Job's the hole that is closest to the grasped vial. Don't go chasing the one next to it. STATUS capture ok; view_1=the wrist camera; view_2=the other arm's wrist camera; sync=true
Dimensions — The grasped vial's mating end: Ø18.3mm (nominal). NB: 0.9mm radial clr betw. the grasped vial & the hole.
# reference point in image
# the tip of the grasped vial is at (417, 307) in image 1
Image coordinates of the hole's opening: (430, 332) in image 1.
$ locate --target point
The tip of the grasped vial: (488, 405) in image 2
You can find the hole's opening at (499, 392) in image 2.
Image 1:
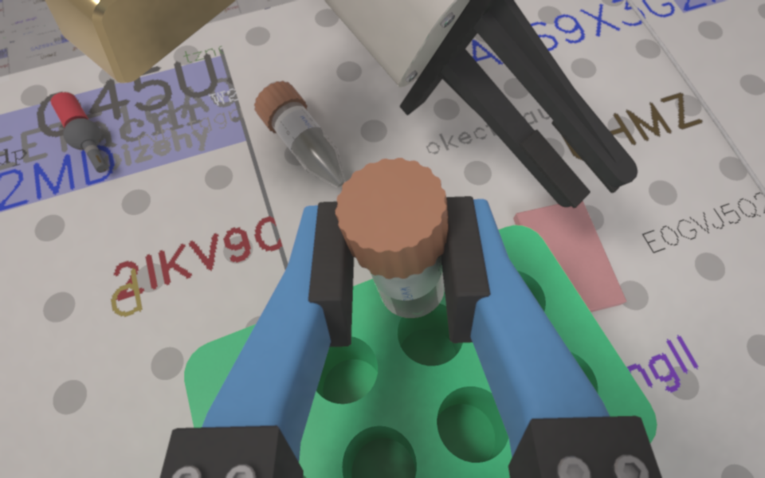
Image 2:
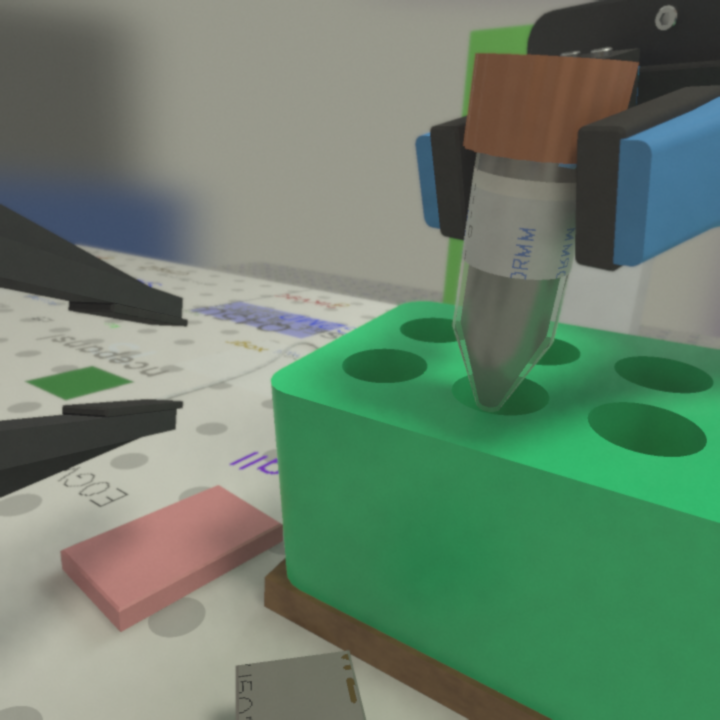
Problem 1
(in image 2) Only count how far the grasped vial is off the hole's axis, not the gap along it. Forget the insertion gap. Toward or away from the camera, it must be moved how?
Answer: Away from the camera
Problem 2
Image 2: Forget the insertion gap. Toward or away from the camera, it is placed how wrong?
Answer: Too much toward the camera
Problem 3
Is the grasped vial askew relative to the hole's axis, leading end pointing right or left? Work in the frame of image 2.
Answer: Left
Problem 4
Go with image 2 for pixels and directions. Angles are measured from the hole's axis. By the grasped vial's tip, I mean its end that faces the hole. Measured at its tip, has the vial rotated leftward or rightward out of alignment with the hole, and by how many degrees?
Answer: Leftward, 4.7°
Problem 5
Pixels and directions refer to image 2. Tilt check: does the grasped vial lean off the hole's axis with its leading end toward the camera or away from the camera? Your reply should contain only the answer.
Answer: Away
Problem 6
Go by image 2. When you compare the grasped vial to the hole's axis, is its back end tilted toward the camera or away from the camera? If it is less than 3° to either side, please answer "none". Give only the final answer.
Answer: Toward
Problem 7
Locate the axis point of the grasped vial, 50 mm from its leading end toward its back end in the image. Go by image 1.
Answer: (396, 227)
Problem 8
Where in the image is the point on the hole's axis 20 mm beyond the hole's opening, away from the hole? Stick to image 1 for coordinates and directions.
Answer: (433, 309)
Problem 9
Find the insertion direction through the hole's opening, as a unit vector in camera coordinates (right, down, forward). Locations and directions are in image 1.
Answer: [0.04, 0.48, 0.88]
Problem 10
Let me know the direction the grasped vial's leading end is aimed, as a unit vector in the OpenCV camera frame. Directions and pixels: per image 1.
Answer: [0.15, 0.48, 0.87]
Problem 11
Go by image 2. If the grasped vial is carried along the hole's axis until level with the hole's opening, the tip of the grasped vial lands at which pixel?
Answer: (487, 409)
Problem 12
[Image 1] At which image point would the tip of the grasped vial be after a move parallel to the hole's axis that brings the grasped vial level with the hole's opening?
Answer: (417, 309)
